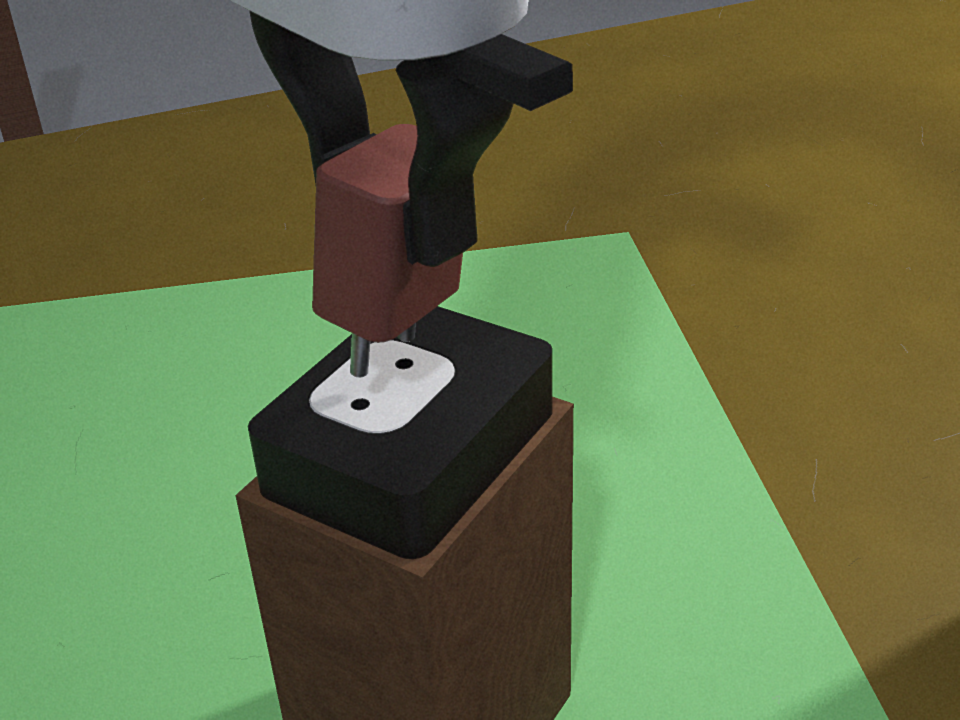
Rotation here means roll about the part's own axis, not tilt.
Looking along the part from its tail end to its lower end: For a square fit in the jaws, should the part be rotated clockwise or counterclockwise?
Clockwise
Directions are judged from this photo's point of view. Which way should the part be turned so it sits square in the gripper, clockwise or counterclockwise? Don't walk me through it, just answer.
Clockwise
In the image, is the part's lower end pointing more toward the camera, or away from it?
Away
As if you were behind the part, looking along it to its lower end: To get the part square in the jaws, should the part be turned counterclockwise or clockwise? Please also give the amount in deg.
Clockwise, 17°
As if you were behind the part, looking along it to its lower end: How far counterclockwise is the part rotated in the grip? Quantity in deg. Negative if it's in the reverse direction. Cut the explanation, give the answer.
+17
